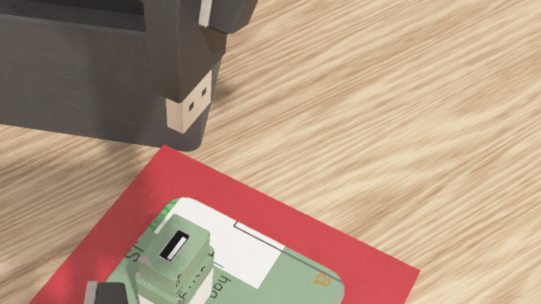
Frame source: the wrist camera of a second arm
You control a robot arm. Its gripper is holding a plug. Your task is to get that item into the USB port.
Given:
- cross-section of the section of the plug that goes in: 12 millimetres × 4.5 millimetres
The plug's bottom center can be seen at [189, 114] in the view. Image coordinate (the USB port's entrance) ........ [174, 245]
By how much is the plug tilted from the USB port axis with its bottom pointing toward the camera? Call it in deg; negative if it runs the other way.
1

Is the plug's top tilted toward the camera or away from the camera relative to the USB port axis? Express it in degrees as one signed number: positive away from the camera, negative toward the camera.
1

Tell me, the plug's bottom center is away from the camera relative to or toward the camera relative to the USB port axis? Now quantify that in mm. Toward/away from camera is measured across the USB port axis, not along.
toward, 5.3 mm

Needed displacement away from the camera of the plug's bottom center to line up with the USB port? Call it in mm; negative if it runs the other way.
5.3
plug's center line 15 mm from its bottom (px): [188, 61]
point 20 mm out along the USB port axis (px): [173, 212]
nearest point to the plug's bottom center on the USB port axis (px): [168, 98]
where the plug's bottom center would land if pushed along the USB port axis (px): [188, 258]
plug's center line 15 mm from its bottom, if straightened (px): [189, 62]
